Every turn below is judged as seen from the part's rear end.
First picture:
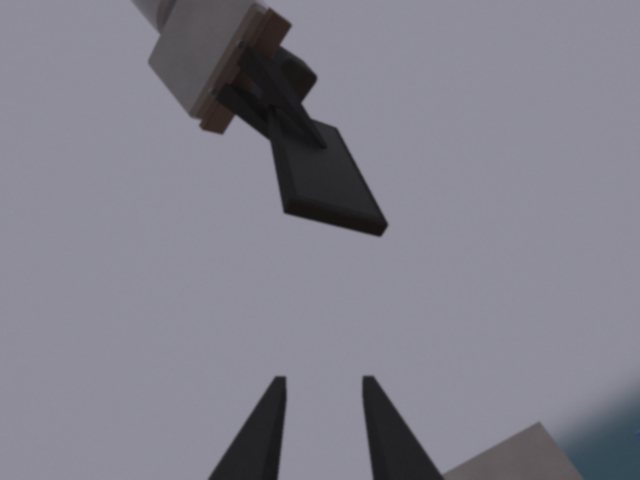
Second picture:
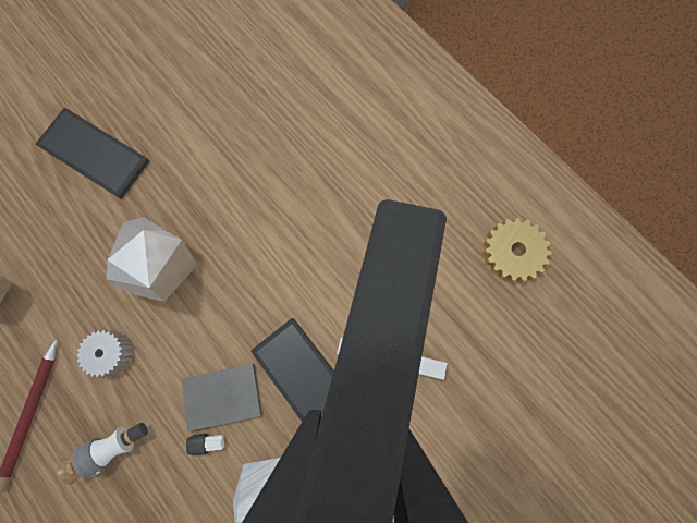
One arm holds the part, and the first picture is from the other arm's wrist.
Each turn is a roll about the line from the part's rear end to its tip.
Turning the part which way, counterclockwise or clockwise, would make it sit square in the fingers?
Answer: counterclockwise
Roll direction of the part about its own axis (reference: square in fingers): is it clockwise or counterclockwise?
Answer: clockwise
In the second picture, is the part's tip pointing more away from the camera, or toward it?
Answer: away
